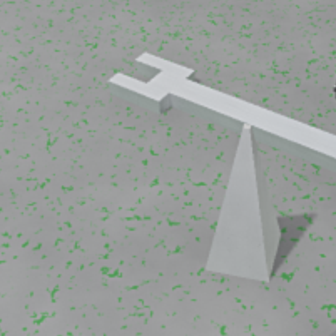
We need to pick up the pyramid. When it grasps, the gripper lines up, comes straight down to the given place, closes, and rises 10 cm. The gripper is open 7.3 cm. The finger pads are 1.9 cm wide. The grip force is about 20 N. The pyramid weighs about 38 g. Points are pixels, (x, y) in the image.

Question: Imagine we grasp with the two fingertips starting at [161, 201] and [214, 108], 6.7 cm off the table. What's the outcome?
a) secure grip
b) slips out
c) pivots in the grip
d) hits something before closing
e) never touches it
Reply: e
